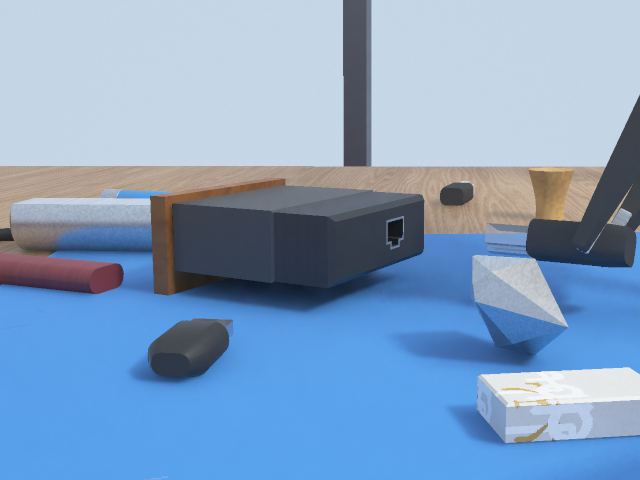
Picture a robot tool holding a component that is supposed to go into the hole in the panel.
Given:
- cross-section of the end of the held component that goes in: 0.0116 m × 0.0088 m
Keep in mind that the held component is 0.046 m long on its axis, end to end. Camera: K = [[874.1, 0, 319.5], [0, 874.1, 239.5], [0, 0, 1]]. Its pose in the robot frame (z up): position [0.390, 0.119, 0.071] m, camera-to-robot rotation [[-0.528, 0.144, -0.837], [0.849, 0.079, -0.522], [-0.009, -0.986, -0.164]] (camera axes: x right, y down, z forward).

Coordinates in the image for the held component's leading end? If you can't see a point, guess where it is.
(490, 236)

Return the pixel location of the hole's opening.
(395, 230)

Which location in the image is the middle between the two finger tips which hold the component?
(588, 256)

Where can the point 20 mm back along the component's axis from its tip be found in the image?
(548, 240)

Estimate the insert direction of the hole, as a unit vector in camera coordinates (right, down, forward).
[-0.85, -0.08, 0.52]

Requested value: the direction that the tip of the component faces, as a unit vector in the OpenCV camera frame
[-0.85, -0.08, 0.52]

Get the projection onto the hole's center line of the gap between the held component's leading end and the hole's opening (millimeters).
35.8

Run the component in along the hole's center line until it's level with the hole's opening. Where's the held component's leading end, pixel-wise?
(396, 228)

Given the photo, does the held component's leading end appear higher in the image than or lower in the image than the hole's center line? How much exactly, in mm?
0.6 mm higher

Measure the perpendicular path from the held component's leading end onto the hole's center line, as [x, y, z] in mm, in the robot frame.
[1.1, 0.0, -0.4]

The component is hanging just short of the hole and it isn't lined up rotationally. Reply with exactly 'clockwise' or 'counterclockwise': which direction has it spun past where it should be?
clockwise

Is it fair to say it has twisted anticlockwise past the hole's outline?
No

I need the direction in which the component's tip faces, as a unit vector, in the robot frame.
[0.00, -1.00, 0.00]
